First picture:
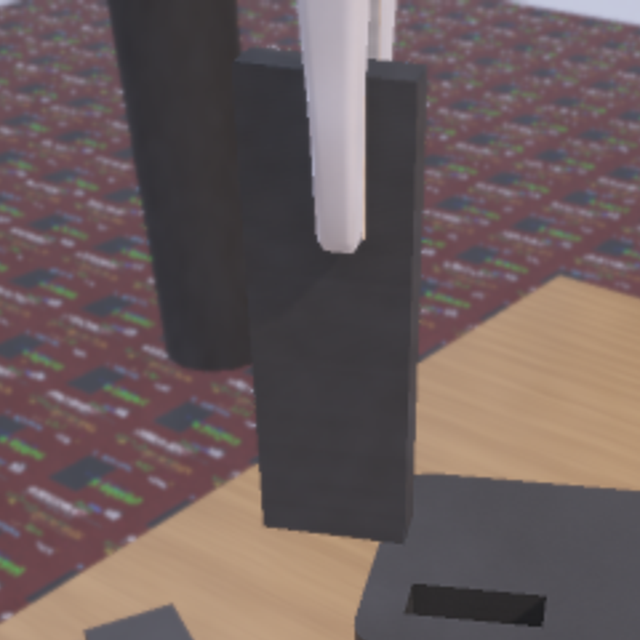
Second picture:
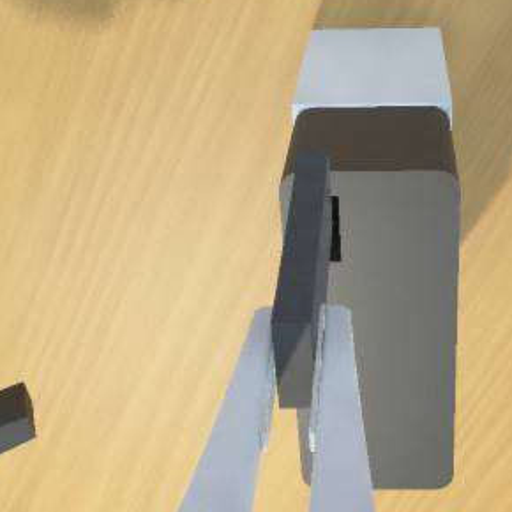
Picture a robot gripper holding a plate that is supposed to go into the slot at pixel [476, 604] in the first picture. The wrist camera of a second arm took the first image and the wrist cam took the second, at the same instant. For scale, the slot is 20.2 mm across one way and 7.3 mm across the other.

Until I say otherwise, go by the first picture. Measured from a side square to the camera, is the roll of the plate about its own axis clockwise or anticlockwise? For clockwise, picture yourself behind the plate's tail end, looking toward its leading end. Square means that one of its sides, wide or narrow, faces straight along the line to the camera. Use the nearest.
clockwise
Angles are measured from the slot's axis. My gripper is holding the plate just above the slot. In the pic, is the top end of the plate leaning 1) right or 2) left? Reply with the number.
1
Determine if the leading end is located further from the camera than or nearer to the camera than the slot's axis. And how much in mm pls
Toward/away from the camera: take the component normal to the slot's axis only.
further, 3.0 mm
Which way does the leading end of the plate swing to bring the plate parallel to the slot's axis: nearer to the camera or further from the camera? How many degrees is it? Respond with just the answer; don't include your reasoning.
0°
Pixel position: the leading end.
[338, 522]
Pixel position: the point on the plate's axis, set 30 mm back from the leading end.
[335, 320]
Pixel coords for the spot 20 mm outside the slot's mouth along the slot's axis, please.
[479, 489]
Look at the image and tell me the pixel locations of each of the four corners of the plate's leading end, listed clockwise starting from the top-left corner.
[276, 500], [412, 517], [404, 545], [263, 527]
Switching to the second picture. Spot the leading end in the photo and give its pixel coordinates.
[315, 187]
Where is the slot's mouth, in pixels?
[325, 229]
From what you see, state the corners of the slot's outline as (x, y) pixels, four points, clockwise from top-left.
[309, 195], [338, 195], [341, 262], [313, 262]
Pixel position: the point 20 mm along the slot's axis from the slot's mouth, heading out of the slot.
[320, 275]
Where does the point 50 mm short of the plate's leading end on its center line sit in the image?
[298, 332]
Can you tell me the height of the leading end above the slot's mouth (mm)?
12.9 mm
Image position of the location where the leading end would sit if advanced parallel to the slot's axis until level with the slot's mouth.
[319, 162]
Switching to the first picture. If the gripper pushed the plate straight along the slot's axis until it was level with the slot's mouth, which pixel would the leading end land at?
[344, 594]
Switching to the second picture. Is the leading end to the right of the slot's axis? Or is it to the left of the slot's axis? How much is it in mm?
left, 3.8 mm
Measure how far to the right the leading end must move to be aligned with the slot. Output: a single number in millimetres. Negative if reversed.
3.8
